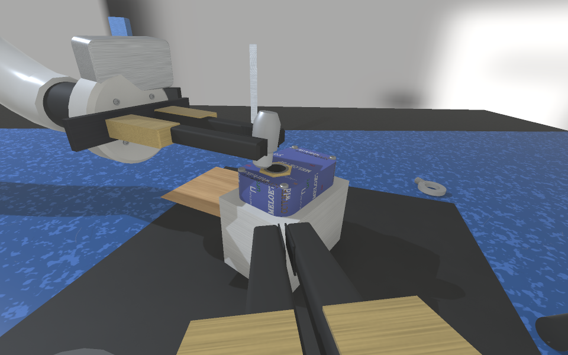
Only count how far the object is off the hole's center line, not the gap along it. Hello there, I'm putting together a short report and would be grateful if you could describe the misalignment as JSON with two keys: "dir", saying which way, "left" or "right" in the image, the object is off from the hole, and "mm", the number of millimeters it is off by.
{"dir": "left", "mm": 11}
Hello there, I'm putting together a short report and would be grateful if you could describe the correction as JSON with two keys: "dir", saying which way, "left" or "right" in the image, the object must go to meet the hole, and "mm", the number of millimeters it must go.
{"dir": "right", "mm": 11}
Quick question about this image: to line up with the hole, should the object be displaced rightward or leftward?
It should be displaced rightward.
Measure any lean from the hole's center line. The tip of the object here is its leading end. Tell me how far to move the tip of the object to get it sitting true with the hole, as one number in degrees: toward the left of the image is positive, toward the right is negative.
-7°
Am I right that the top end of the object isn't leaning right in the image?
No
